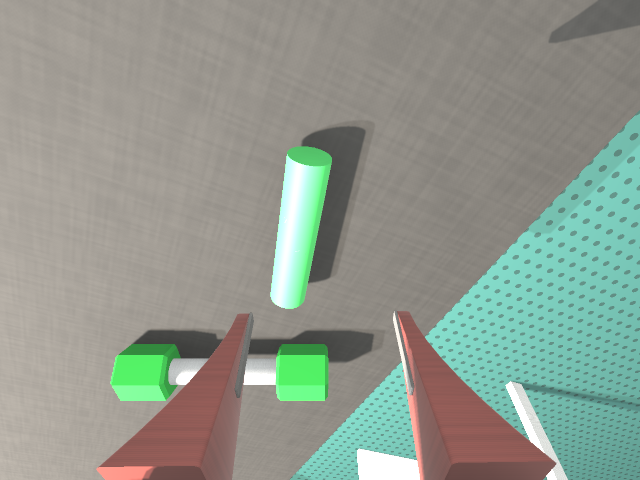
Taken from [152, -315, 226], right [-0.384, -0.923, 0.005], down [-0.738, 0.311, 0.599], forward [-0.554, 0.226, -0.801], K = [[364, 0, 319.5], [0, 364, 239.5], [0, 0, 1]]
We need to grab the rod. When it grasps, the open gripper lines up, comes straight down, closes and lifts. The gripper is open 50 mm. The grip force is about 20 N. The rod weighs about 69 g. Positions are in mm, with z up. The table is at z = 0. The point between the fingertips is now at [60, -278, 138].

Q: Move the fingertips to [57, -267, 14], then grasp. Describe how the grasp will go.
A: It's held firmly, and lifts cleanly.
